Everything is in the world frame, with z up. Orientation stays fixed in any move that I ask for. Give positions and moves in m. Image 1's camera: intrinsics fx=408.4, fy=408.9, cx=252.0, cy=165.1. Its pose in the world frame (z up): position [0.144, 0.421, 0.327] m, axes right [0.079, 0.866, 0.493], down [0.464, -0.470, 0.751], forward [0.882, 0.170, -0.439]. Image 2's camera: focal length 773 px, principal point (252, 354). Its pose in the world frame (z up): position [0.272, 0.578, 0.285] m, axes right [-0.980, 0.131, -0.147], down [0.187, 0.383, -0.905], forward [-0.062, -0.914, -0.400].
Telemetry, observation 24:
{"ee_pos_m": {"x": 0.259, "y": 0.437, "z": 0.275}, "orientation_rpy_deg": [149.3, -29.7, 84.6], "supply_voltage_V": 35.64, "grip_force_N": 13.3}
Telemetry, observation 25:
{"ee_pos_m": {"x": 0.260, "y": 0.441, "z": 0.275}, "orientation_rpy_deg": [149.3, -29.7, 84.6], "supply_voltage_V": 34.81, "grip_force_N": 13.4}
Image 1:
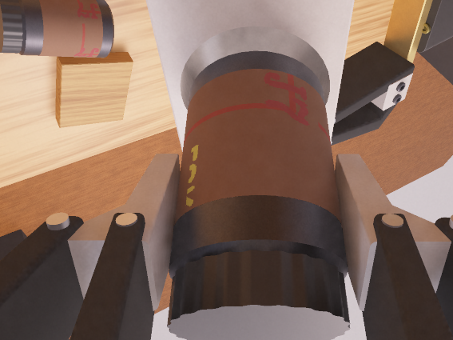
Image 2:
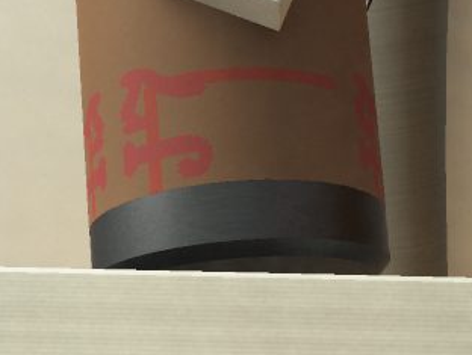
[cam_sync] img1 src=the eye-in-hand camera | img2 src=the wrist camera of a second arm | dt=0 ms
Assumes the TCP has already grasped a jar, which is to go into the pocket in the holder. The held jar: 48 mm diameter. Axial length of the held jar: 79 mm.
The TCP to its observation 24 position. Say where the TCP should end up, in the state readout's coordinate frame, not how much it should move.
{"x": 0.259, "y": 0.437, "z": 0.275}
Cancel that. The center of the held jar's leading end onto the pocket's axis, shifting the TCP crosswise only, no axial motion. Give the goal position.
{"x": 0.260, "y": 0.441, "z": 0.275}
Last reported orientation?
[149.3, -29.7, 84.6]
